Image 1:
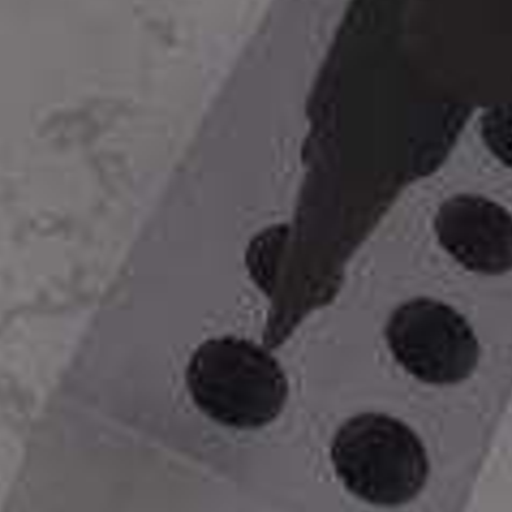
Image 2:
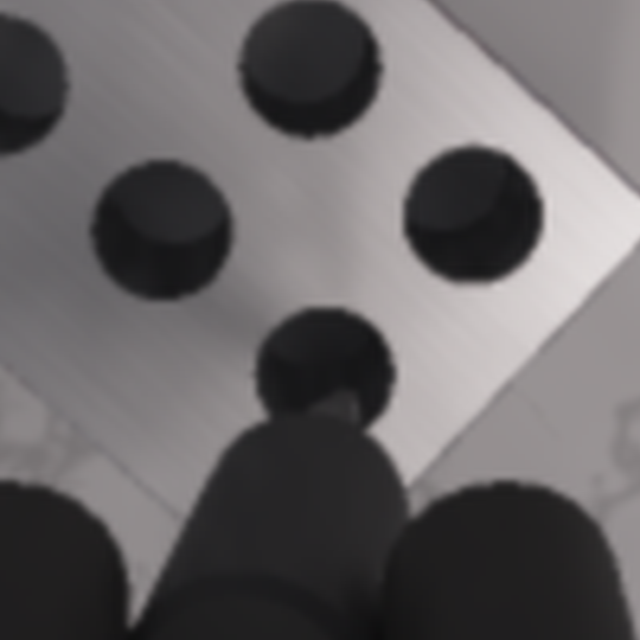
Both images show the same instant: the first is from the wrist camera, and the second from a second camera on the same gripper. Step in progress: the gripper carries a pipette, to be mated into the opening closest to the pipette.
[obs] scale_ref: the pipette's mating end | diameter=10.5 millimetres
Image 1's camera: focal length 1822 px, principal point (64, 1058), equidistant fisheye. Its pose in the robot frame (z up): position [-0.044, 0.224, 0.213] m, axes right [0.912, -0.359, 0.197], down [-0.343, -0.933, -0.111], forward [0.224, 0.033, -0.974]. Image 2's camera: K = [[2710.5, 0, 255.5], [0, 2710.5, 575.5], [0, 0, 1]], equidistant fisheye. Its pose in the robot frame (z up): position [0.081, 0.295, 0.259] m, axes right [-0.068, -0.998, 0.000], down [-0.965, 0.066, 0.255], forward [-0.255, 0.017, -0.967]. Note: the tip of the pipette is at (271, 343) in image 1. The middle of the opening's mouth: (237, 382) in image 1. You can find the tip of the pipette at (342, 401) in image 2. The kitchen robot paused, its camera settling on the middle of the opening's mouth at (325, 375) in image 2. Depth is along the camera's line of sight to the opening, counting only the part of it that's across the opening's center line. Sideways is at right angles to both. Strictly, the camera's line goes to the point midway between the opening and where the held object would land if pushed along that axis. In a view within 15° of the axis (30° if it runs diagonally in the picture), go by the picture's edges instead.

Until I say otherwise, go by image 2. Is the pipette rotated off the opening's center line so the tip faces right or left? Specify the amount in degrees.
right, 6 degrees

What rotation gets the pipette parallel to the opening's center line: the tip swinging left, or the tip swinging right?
left

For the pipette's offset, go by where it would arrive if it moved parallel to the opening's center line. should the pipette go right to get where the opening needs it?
no

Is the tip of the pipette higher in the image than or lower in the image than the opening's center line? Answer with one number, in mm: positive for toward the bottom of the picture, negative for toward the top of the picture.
0.0
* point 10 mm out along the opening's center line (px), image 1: (264, 339)
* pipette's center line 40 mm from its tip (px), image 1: (392, 96)
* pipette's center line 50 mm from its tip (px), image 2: (288, 566)
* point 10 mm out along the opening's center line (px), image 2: (328, 399)
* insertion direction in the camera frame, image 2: [0.00, -0.26, 0.97]
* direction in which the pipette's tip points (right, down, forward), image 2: [0.10, -0.26, 0.96]
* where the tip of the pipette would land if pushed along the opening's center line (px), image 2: (338, 375)
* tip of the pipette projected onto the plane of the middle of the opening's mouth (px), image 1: (240, 390)
